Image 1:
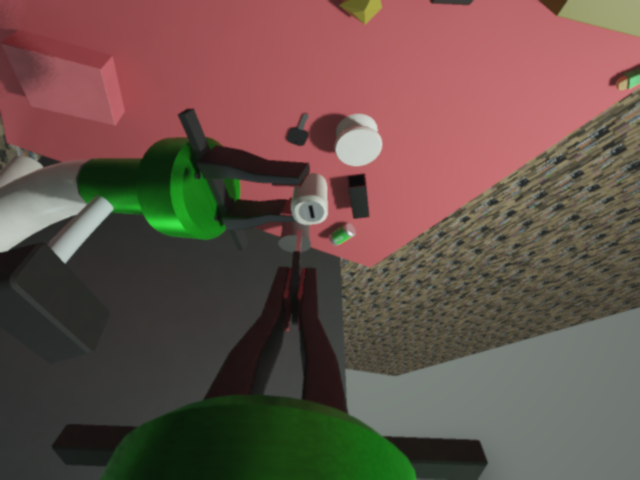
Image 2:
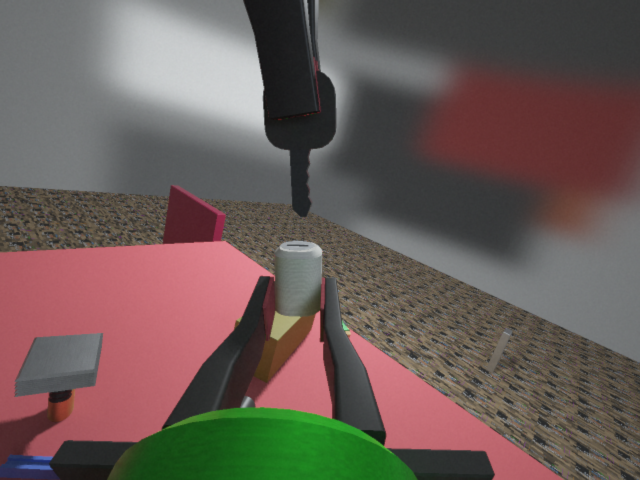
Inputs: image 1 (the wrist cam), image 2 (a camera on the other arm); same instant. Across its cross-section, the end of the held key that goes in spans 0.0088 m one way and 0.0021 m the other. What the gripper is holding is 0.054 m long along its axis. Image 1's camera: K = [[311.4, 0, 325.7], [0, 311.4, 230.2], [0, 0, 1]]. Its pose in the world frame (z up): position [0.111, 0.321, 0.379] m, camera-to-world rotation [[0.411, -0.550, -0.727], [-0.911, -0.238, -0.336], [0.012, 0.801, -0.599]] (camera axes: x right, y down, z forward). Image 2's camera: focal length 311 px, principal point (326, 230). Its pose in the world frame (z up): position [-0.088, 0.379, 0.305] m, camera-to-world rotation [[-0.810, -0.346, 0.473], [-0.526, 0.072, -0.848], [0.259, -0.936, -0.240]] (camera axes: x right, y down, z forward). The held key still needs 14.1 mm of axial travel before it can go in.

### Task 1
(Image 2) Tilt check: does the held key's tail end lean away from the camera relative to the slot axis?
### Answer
Yes

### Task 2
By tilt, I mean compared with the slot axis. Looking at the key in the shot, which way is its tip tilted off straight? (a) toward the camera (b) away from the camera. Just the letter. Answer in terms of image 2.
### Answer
a

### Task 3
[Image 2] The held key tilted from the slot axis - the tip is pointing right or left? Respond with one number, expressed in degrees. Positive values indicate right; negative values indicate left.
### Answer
3

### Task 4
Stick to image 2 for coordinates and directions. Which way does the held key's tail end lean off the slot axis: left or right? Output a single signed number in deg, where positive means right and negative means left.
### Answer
-3

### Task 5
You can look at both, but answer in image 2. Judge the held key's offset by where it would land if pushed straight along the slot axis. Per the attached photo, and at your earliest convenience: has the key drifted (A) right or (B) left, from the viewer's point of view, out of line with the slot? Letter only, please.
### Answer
A

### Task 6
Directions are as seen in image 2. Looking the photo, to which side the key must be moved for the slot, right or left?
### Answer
Left

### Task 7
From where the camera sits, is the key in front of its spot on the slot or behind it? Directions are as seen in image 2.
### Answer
in front

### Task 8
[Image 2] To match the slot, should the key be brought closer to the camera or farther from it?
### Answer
Farther
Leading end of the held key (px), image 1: (299, 233)
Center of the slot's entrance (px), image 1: (311, 211)
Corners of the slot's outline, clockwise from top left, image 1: (307, 205), (312, 204), (315, 218), (310, 218)
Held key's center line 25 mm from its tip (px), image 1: (297, 264)
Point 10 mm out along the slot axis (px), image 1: (310, 222)
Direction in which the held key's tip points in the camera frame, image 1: [-0.03, -0.59, 0.81]
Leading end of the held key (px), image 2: (304, 216)
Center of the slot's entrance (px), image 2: (297, 245)
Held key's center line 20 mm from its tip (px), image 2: (301, 165)
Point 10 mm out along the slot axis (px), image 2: (297, 222)
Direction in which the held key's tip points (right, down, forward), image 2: [0.03, 0.98, 0.18]
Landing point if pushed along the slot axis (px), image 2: (303, 249)
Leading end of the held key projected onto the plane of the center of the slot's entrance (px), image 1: (301, 217)

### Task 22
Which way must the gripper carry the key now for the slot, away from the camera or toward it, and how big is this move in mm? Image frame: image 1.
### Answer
Toward the camera, 4.6 mm.
